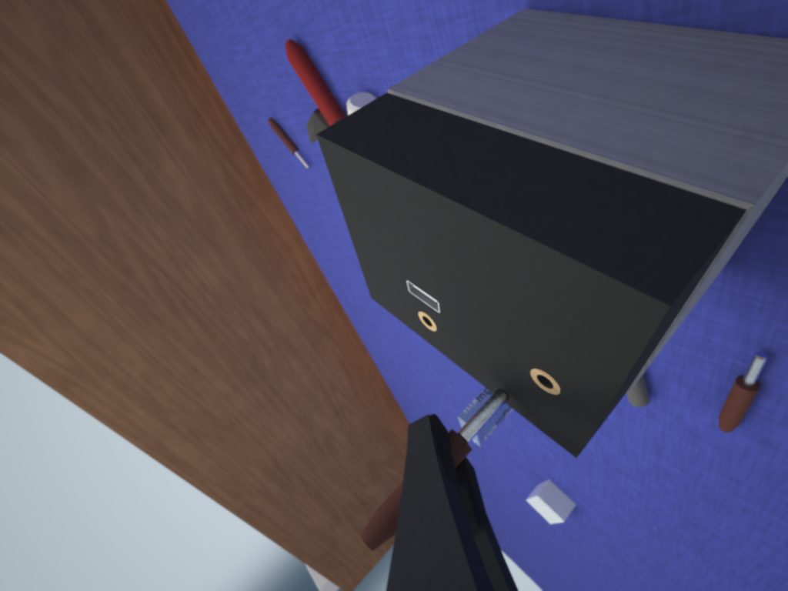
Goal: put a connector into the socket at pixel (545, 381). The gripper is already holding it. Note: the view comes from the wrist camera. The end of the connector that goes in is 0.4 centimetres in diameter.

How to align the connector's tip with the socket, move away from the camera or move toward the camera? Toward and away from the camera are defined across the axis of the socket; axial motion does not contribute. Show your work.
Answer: Tip at (504, 392), socket at (545, 381)
Gap along the axis ≈ 1.3 mm
Pushed straight in, it lands at (507, 389)
Its miss has a component of 30.0 px away from the camera
Scale that way ≈ 1.56 px/mm
Offset = 30.0 / 1.56 = 19.2 mm
So: Toward
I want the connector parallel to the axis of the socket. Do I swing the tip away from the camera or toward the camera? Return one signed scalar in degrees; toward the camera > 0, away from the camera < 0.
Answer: -7
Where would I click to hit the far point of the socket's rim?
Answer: (542, 384)
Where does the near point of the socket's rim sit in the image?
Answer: (548, 378)
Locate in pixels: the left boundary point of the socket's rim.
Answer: (537, 375)
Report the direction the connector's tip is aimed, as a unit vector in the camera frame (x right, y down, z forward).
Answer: [0.72, -0.66, 0.22]
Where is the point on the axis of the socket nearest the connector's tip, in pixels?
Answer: (541, 385)
